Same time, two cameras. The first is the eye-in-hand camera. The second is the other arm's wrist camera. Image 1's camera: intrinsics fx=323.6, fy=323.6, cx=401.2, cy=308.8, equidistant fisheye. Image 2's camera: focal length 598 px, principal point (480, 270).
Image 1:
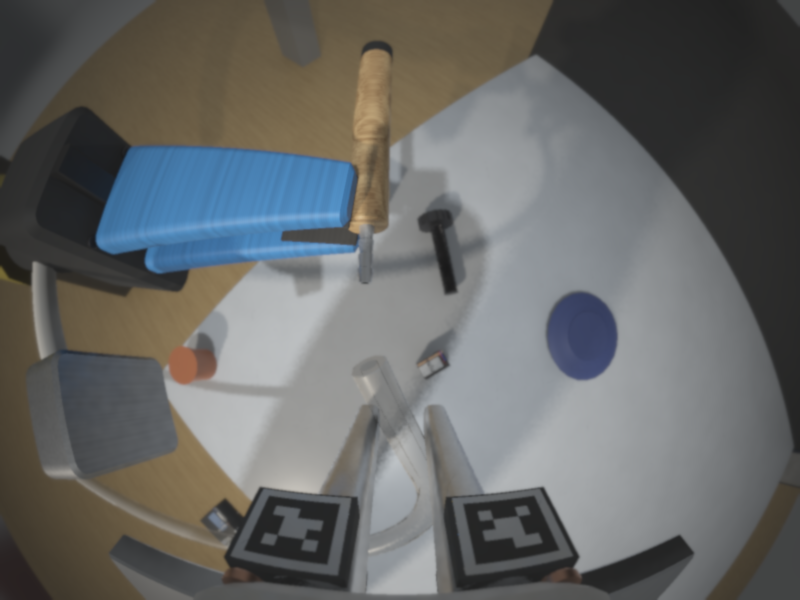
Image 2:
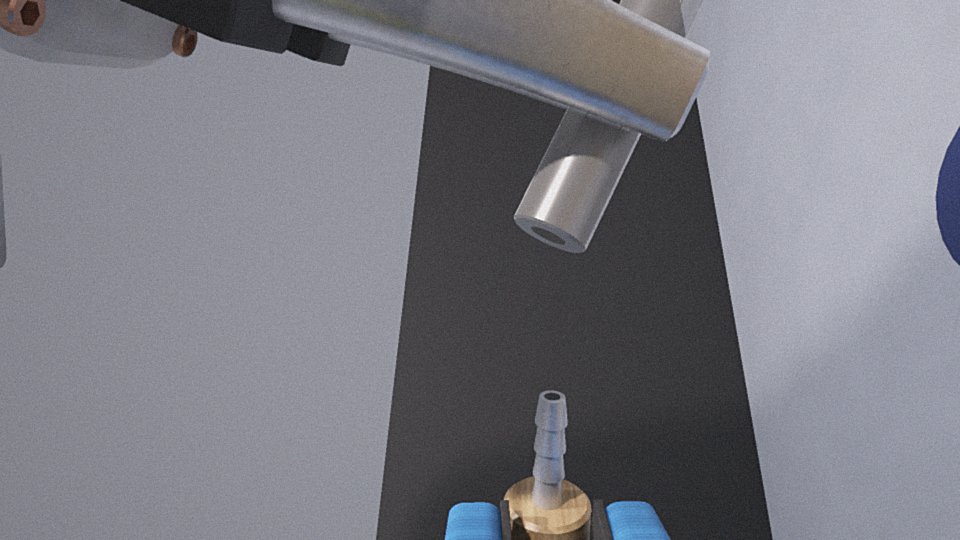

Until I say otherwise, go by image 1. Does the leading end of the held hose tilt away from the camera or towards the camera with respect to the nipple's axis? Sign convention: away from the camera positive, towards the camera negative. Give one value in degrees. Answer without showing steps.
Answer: -26
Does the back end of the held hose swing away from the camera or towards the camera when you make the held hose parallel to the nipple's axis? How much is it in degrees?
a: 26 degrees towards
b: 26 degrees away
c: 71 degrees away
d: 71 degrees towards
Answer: a
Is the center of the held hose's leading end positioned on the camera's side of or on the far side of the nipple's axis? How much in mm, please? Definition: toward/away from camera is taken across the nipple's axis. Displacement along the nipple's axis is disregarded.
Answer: 1 mm to the camera's side
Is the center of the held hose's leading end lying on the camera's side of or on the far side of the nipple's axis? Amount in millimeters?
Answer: 1 mm to the camera's side
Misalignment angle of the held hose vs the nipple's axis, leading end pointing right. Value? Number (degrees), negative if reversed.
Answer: -24
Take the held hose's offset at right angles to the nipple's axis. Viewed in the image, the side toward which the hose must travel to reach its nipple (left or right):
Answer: Left
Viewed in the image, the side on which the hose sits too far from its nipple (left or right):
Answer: Right
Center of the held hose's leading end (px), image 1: (368, 365)
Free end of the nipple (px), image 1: (365, 283)
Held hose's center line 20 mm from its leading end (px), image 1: (398, 423)
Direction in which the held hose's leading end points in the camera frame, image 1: [-0.37, -0.88, -0.30]
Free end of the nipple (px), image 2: (552, 396)
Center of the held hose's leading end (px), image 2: (548, 235)
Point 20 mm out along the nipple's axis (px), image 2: (559, 249)
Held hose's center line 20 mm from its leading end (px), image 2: (615, 98)
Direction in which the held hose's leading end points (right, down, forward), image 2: [-0.44, 0.89, -0.12]
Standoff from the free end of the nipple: 21 mm
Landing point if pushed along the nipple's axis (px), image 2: (541, 391)
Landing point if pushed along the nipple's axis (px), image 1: (369, 281)
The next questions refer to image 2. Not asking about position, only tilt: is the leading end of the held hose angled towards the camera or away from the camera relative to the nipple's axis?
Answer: Towards
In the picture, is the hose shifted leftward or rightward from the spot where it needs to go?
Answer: It's shifted leftward.
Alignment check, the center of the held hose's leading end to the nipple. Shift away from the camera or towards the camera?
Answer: Towards
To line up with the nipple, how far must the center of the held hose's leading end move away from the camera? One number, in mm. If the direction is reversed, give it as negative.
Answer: -1
